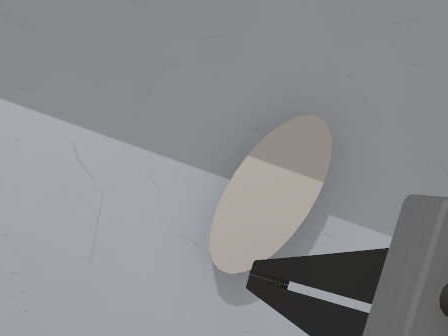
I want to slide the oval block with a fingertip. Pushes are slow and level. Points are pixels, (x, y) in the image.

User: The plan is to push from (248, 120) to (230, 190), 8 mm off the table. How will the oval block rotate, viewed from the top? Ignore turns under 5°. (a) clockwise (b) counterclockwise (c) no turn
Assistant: b
